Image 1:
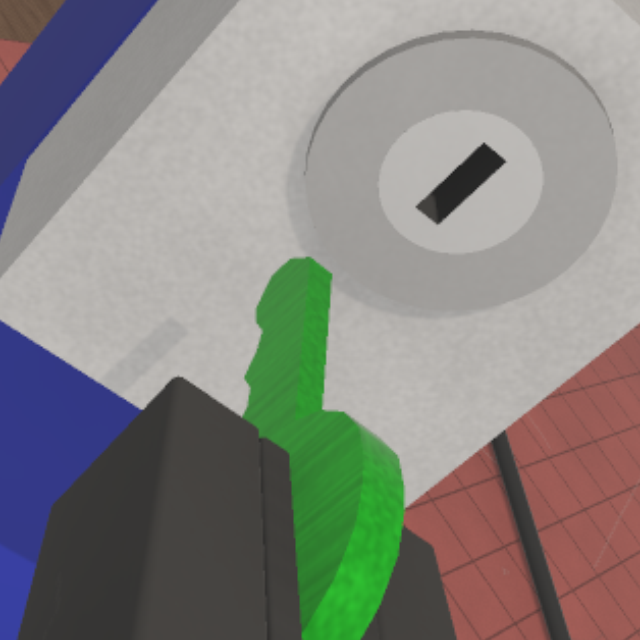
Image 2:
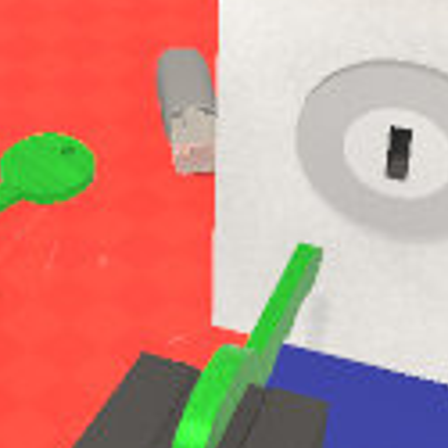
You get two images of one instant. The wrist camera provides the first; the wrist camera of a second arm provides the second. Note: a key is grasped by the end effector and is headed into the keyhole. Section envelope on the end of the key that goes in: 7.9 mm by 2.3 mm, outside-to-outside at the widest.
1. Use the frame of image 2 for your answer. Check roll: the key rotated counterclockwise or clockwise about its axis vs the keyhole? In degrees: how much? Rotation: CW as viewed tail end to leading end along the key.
Clockwise, 1°
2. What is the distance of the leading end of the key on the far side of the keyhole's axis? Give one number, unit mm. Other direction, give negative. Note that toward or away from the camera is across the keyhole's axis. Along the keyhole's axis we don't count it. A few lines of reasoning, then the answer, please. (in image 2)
Image 2: leading end at (313, 252), keyhole at (398, 153)
Image 1: leading end at (291, 275), keyhole at (460, 184)
Let g be the gap along the axis, d the offset away from image 2's camera, and s the offset to the right in image 2
s ≈ -4.8 mm
In image 2 it looks 15.6 mm out along the axis: 0.64 g + 0.77 d + 0.01 s = 15.6
In image 1 it looks -14.7 mm across the axis (right is positive): -0.89 d + 0.45 s = -14.7
Solving: g = 7.5 mm, d = 14.1 mm
Answer: +14.1
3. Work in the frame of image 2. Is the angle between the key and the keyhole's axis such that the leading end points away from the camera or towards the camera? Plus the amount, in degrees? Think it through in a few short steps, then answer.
If it were straight, the key would be seen about 44° from end-on
It's seen about 44° from end-on
Its tail end leans 44 - 44 = 0°
Answer: 0°
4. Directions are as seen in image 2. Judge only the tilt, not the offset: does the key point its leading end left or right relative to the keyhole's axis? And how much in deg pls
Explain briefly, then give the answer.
Leading end at (313, 252)
30 mm back along its center line: (231, 413)
If it were straight, that would be at (240, 415)
The difference has a component of 9.1 px left
At about 8.71 px/mm, that's 9.1 / 8.71 = 1.0 mm
Its tail end leans asin(1.0 / 30) = 2° that way, so its leading end points right
Answer: Right, 2°
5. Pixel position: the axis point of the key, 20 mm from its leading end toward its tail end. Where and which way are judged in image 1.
(274, 426)
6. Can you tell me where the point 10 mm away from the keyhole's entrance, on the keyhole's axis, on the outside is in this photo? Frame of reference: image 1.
(467, 249)
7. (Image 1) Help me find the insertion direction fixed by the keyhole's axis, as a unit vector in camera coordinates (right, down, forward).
[0.03, -0.66, 0.75]
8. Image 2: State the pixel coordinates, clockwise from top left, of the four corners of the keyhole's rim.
(390, 125), (412, 129), (406, 181), (385, 177)
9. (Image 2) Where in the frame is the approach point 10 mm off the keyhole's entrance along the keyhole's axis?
(377, 203)
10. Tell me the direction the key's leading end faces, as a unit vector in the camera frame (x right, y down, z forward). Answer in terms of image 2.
[0.46, -0.62, 0.64]
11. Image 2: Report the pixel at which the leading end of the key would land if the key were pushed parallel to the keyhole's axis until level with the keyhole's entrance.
(330, 215)
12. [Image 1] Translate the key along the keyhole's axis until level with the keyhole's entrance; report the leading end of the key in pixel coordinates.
(294, 226)
